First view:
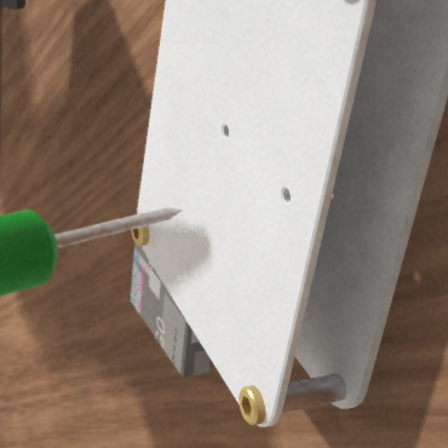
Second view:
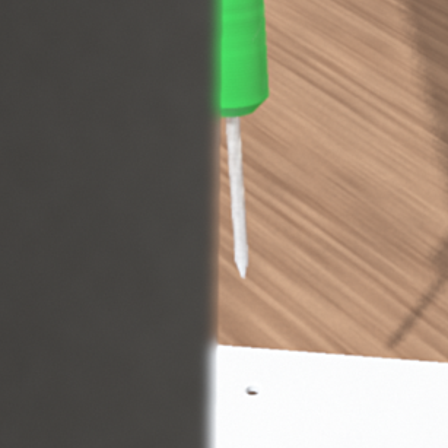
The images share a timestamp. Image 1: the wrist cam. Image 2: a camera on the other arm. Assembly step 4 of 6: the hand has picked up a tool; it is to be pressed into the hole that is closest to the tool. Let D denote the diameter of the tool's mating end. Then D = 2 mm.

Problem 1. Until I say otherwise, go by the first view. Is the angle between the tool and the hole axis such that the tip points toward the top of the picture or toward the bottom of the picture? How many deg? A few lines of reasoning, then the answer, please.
Tip at (181, 210)
30 mm back along its center line: (24, 249)
If it were straight, that would be at (2, 232)
The difference has a component of 19.2 px toward the bottom of the picture
At about 6.92 px/mm, that's 19.2 / 6.92 = 2.8 mm
Its tail end leans asin(2.8 / 30) = 5° that way, so its tip points toward the top of the picture
Final answer: Up, 5°
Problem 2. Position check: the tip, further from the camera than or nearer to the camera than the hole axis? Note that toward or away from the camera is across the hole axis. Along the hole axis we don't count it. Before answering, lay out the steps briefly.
The first view: tip at (181, 210), hole at (285, 195)
The second view: tip at (243, 277), hole at (252, 388)
Let g be the gap along the axis, d the offset away from the first view's camera, and s the offset downward in the first view
s ≈ 0.3 mm
In the first view it looks 16.9 mm out along the axis: 0.86 g + 0.51 d = 16.9
In the second view it looks 16.8 mm out along the axis: 0.7 g - 0.64 d + 0.33 s = 16.8
Solving: g = 21.3 mm, d = -2.8 mm
Final answer: Nearer
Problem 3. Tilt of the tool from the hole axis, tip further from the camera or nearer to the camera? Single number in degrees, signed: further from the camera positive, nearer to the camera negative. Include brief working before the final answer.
If it were straight, the tool would be seen about 66° from end-on
It's seen about 51° from end-on
Its tail end leans 66 - 51 = 15° nearer to the camera, so its tip points further from the camera
Final answer: 15
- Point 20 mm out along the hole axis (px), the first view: (182, 208)
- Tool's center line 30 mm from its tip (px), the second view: (230, 86)
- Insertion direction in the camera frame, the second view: [-0.04, 0.75, 0.66]
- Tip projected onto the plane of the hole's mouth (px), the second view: (245, 377)
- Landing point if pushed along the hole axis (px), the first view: (294, 196)
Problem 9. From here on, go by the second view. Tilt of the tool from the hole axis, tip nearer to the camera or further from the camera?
Nearer
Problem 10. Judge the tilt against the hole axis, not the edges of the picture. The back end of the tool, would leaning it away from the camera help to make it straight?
No
